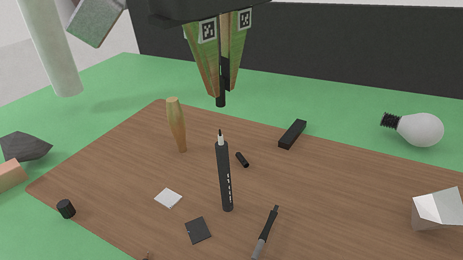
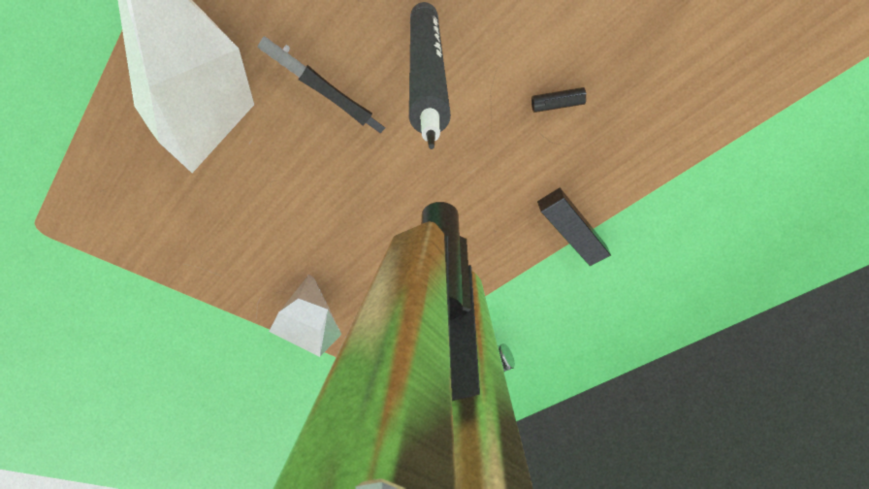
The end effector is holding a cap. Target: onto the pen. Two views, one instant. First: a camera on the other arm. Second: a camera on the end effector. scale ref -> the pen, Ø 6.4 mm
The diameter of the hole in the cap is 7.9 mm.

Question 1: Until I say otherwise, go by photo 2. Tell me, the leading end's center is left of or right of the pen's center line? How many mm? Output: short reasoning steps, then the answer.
Leading end at [440, 214], pen at [431, 146]
Gap along the axis ≈ 28.0 mm
Pushed straight on, it lands at [436, 157]
Its miss has a component of 3.9 px right
Scale that way ≈ 3.21 px/mm
Offset = 3.9 / 3.21 = 1.2 mm
Answer: 1.2 mm right
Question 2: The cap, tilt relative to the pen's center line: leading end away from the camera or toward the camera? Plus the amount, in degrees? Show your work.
Leading end at [440, 214]
10 mm back along its center line: [440, 242]
If it were straight, that would be at [441, 240]
The difference has a component of 1.2 px away from the camera
At about 2.87 px/mm, that's 1.2 / 2.87 = 0.4 mm
Its back end leans asin(0.4 / 10) = 2° that way, so its leading end points toward the camera
Answer: 2° toward
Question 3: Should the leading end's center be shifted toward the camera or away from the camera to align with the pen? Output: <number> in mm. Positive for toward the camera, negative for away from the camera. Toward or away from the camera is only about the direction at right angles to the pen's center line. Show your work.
Photo 2: leading end at [440, 214], pen at [431, 146]
Photo 1: leading end at [220, 105], pen at [219, 129]
Let g be the gap along the axis, d the offset away from photo 2's camera, and s the offset to the right in photo 2
s ≈ 1.2 mm
In photo 2 it looks 17.9 mm out along the axis: 0.52 g + 0.85 d - 0.01 s = 17.9
In photo 1 it looks 24.1 mm out along the axis: 0.82 g + 0.13 d + 0.56 s = 24.1
Solving: g = 27.9 mm, d = 4.0 mm
Answer: 4.0
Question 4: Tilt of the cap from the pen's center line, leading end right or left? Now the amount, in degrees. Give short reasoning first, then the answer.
Leading end at [440, 214]
10 mm back along its center line: [440, 242]
If it were straight, that would be at [441, 240]
The difference has a component of 1.8 px left
At about 3.99 px/mm, that's 1.8 / 3.99 = 0.5 mm
Its back end leans asin(0.5 / 10) = 3° that way, so its leading end points right
Answer: 3° right
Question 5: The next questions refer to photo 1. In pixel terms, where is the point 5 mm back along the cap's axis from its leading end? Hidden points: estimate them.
[220, 100]
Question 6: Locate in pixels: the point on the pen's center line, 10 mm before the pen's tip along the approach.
[218, 121]
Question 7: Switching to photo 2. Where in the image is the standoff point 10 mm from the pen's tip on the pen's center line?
[432, 164]
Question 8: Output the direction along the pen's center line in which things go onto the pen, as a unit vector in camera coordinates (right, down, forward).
[-0.04, -0.69, 0.72]
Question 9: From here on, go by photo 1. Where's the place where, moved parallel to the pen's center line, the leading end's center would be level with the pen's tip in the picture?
[222, 128]
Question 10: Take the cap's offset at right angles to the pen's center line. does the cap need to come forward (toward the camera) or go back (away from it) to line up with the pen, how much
forward, 2.1 mm
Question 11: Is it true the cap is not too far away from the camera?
No
